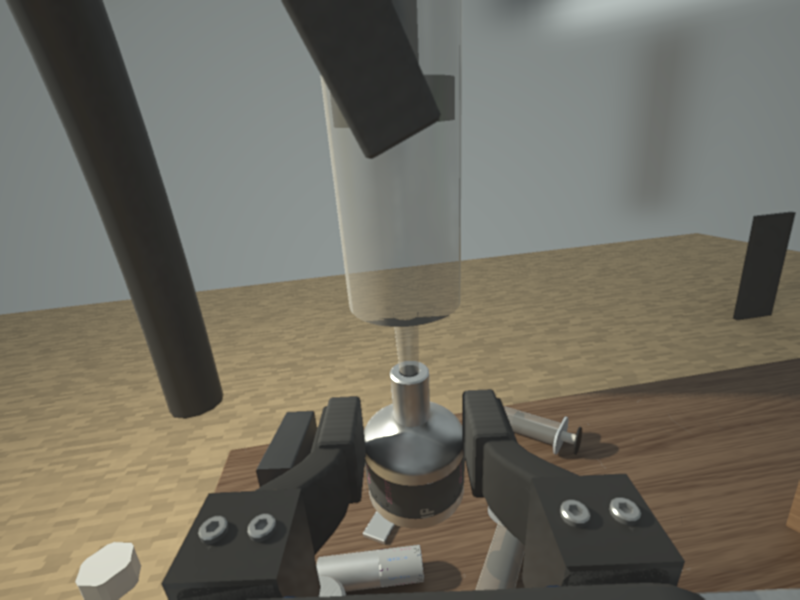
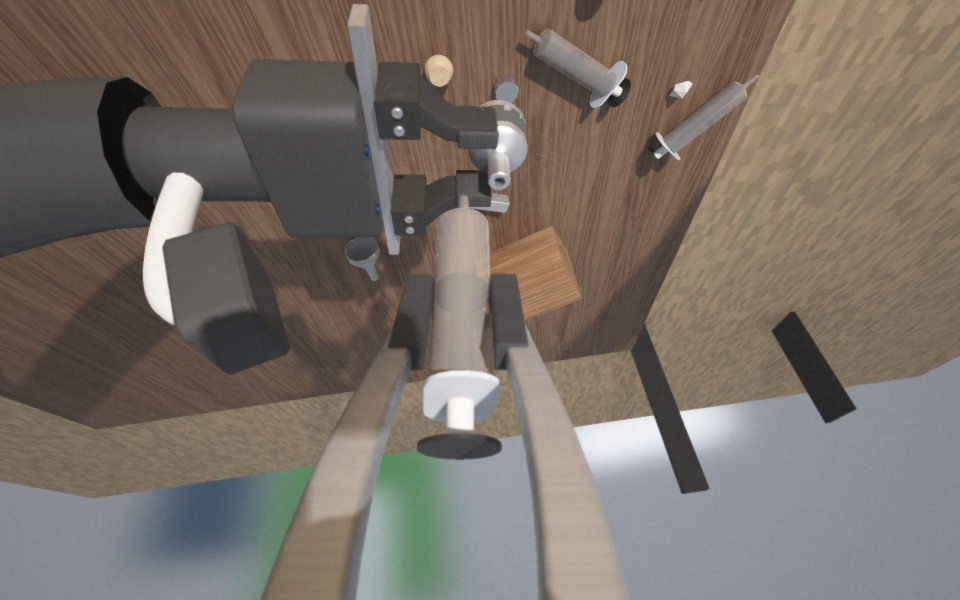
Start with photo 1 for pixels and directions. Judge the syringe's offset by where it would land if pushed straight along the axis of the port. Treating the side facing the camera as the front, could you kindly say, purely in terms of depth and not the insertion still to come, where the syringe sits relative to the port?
In front of it

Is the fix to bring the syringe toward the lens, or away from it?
Away from the lens, 16 mm.
